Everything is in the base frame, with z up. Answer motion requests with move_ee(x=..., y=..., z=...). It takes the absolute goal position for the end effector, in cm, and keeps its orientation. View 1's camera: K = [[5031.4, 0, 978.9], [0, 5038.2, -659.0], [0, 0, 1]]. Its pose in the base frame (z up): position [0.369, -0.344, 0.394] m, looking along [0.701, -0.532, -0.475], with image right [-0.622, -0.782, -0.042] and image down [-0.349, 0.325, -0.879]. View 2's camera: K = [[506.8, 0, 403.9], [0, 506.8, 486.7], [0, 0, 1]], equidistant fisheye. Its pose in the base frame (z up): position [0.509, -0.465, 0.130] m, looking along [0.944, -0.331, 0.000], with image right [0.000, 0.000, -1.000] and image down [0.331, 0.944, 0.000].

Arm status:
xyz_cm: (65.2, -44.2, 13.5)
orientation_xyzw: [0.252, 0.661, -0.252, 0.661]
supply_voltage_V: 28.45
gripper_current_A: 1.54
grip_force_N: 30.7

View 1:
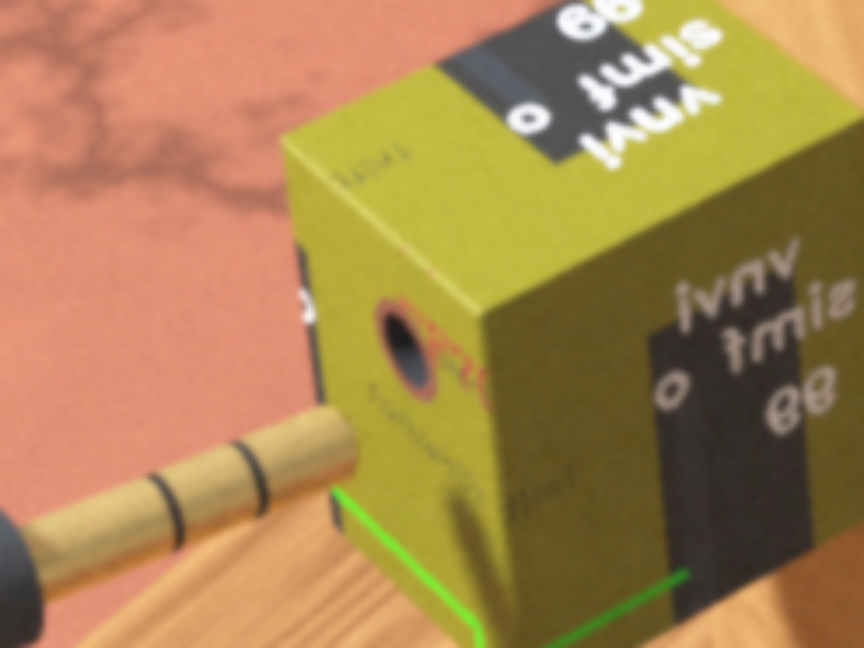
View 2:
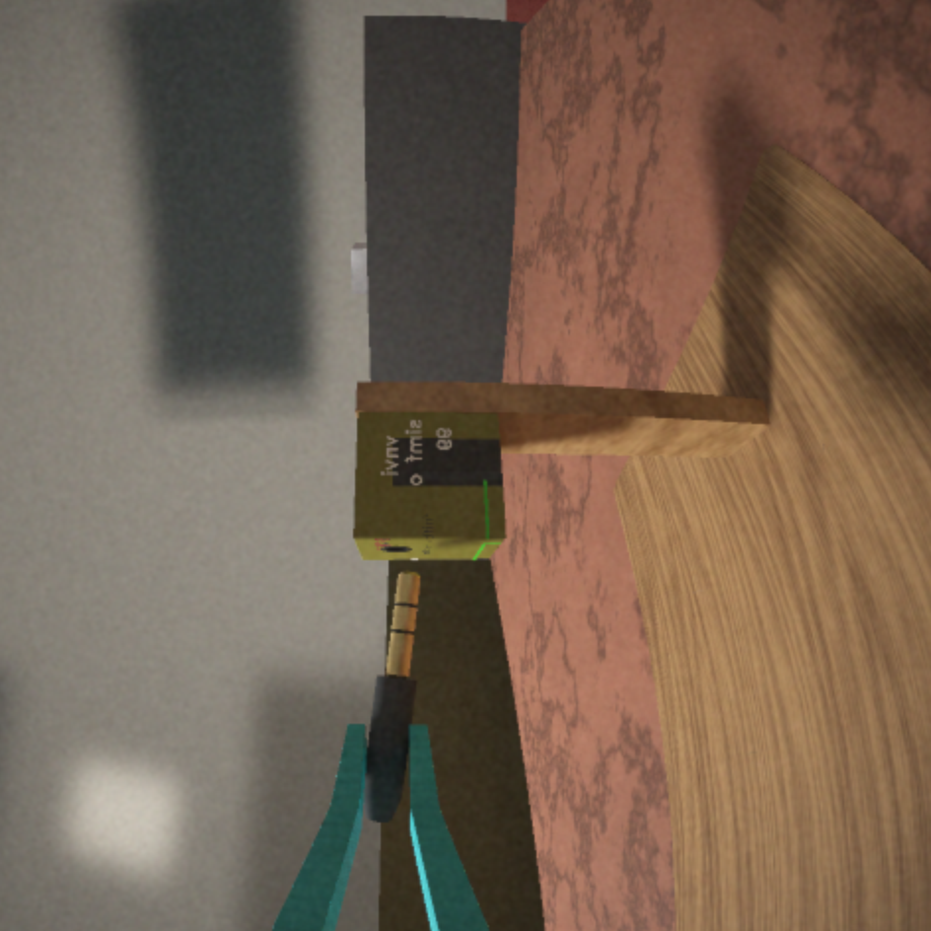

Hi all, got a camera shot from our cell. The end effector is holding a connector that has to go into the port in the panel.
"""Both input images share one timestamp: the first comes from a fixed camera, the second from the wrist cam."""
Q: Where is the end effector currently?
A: (65.2, -44.2, 13.5)
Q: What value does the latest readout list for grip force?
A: 30.7 N
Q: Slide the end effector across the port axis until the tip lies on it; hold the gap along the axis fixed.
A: move_ee(x=65.4, y=-44.2, z=13.9)
